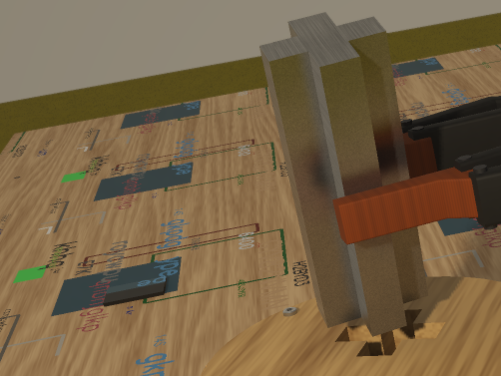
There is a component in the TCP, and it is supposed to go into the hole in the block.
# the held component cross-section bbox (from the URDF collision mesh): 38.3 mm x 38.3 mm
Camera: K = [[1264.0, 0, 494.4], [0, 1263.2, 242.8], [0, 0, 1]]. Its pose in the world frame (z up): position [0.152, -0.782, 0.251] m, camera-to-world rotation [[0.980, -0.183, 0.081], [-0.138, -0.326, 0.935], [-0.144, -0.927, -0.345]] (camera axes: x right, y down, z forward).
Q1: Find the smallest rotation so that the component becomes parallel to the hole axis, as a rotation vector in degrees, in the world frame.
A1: [-14, 0, 0]

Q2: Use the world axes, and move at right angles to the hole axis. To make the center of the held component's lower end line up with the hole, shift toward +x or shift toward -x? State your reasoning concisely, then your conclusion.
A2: Move to the right ≈ 4.0 mm, along [1.00, 0.02, 0.00]
Move away from the viewer ≈ -1.3 mm, along [-0.02, 1.00, 0.00]
x: 4.0 × 1.0 + -1.3 × -0.02 = 4.0 mm
Answer: +x

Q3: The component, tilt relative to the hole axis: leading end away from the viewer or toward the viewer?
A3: Away

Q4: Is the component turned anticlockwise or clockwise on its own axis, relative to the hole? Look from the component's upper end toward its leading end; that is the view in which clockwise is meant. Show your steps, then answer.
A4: Across its leading end, its midline runs from (322, 318) to (422, 286)
Matched to the hole, that would run from (323, 299) to (424, 304)
So it's rolled about 34° anticlockwise
Answer: Anticlockwise

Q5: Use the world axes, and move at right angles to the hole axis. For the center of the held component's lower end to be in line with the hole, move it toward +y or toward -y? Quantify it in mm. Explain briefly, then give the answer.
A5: Move to the right ≈ 4.0 mm, along [1.00, 0.02, 0.00]
Move away from the viewer ≈ -1.3 mm, along [-0.02, 1.00, 0.00]
y: 4.0 × 0.02 + -1.3 × 1.0 = -1.2 mm
Answer: 1.2 mm -y

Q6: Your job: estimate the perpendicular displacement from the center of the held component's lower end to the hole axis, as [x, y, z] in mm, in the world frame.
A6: [4.0, -1.3, 0.0]

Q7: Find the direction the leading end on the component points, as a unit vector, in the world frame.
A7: [-0.01, 0.25, -0.97]
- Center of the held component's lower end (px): (373, 302)
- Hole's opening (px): (390, 332)
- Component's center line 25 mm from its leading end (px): (362, 246)
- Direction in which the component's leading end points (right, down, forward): [0.10, 0.82, 0.57]
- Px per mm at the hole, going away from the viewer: 1.1
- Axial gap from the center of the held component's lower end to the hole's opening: 12.3 mm
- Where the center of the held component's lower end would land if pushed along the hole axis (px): (379, 332)
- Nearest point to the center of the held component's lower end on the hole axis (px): (384, 301)
